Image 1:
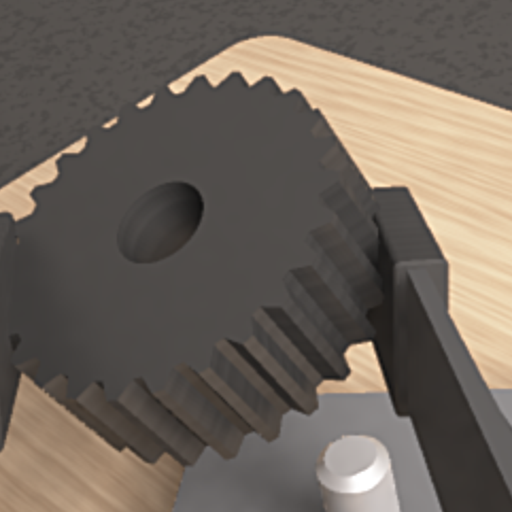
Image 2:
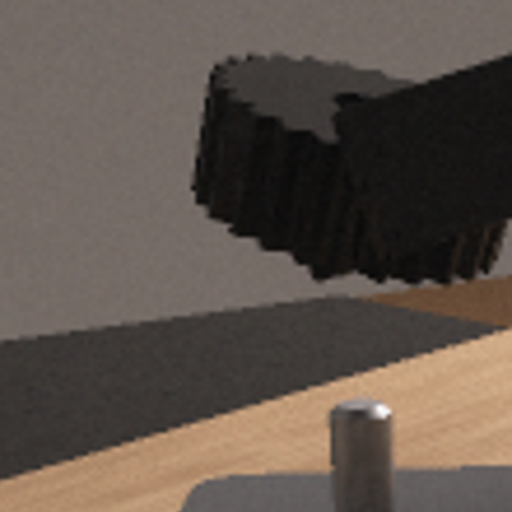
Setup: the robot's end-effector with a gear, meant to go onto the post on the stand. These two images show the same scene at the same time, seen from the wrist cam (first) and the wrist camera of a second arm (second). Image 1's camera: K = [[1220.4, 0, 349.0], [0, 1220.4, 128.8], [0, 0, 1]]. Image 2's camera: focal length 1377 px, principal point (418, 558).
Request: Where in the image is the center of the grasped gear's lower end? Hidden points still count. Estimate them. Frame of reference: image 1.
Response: (225, 295)
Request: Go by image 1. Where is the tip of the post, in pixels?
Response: (350, 455)
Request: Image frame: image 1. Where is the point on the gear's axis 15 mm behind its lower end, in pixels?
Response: (181, 246)
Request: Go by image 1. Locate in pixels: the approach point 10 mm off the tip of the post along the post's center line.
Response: (341, 417)
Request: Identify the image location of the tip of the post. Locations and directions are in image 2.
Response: (359, 403)
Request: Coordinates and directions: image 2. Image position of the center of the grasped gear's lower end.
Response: (346, 219)
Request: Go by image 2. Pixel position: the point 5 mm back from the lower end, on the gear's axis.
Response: (352, 194)
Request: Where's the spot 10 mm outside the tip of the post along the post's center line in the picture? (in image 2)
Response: (357, 356)
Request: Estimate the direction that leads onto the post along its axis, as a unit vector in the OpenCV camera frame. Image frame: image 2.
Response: [0.04, 0.94, 0.33]
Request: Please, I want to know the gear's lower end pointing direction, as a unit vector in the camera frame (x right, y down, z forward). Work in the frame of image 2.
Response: [-0.24, 0.82, 0.52]
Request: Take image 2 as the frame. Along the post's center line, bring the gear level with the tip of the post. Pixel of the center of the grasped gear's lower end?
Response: (357, 419)
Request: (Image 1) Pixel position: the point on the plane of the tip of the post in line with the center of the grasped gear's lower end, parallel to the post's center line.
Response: (271, 458)
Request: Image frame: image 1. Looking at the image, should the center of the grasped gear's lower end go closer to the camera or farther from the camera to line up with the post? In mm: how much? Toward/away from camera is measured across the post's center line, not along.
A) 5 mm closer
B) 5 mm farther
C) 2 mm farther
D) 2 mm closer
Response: A
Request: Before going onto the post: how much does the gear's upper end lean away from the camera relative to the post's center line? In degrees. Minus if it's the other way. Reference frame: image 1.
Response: -11
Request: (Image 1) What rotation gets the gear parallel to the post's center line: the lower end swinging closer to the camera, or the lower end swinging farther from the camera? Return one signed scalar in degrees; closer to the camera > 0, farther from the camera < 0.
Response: +11
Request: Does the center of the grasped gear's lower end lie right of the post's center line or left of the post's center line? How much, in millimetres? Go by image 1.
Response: 14 mm left
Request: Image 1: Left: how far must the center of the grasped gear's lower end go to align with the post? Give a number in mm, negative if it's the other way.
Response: -14
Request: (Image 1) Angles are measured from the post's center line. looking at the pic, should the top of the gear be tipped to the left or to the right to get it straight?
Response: right
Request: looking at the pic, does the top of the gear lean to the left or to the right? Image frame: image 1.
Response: left
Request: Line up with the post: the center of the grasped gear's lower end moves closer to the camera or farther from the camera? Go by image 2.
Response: farther
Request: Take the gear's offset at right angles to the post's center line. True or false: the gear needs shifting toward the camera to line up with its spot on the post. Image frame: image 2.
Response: False
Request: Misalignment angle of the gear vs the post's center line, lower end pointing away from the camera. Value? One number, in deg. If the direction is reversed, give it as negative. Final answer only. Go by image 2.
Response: +14
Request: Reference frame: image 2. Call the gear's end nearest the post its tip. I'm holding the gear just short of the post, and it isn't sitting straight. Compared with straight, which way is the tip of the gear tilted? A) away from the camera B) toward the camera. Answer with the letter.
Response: A
